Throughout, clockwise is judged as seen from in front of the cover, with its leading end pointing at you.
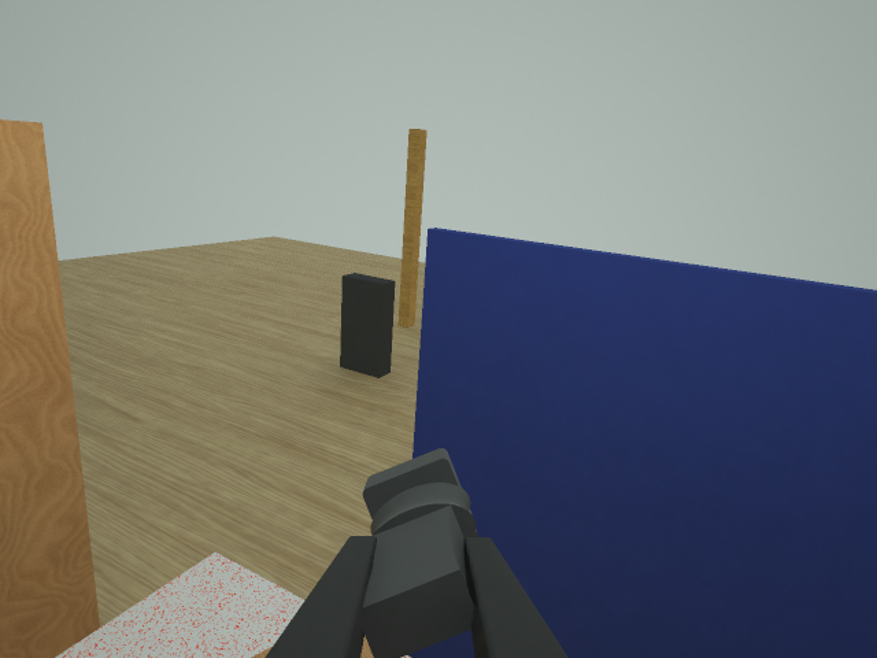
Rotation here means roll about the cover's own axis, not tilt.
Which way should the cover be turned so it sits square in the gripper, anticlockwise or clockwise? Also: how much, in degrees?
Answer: 22.5° anticlockwise
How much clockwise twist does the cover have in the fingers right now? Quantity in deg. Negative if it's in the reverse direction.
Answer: 22.5
